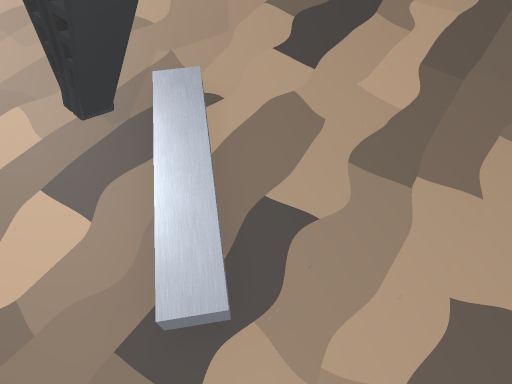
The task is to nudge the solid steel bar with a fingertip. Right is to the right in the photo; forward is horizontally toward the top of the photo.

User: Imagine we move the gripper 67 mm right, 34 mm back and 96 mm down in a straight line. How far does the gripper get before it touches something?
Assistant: About 79 mm
